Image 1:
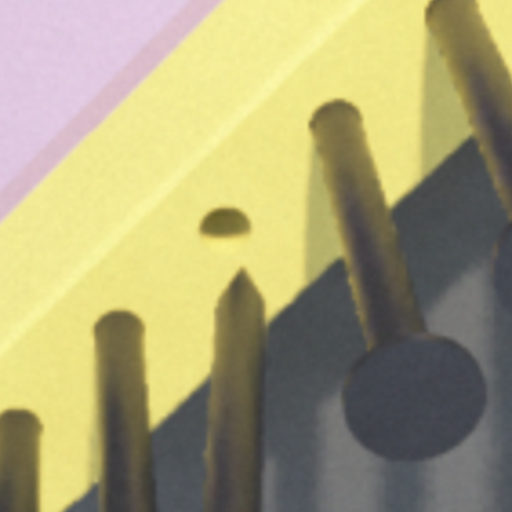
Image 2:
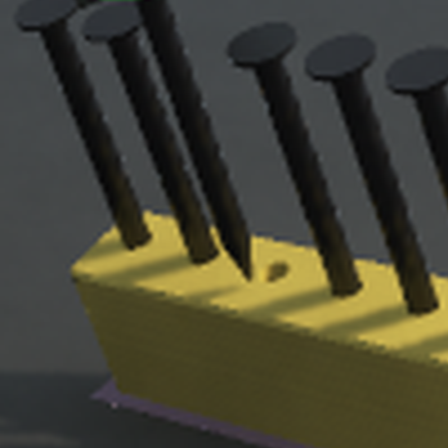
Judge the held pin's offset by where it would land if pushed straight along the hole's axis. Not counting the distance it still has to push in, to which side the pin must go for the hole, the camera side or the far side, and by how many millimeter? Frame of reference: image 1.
To the camera side, 4.3 mm.

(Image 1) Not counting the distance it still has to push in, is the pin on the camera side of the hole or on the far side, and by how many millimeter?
On the far side, 4.3 mm.

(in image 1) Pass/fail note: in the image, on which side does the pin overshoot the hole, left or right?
Right

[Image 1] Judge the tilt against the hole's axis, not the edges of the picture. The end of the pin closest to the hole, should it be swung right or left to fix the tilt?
It should be swung left.

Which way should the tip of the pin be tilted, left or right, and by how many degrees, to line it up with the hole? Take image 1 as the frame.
Left, 5.9 degrees

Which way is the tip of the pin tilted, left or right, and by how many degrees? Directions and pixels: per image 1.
Right, 5.9 degrees
